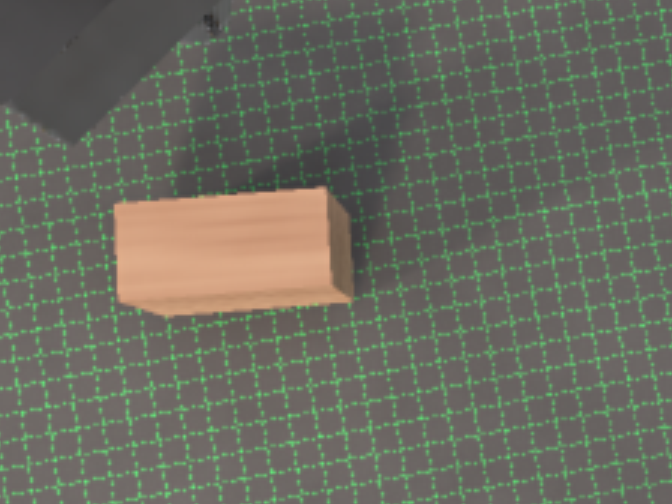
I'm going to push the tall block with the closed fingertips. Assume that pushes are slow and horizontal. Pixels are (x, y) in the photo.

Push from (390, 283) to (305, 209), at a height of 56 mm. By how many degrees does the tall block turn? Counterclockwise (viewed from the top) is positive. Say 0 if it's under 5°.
18
